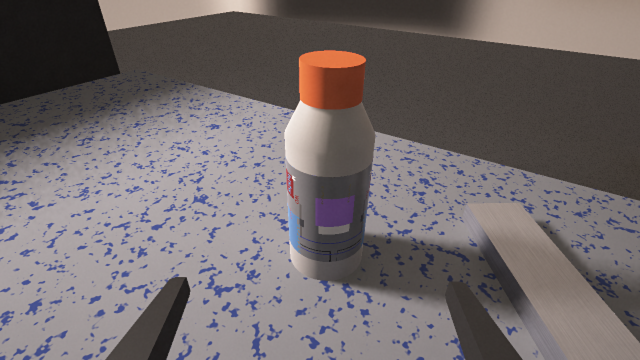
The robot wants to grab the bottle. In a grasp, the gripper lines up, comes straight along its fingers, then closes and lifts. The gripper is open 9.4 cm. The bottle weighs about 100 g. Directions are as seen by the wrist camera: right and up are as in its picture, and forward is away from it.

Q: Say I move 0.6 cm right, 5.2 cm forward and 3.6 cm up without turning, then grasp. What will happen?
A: It's held firmly, and lifts cleanly.
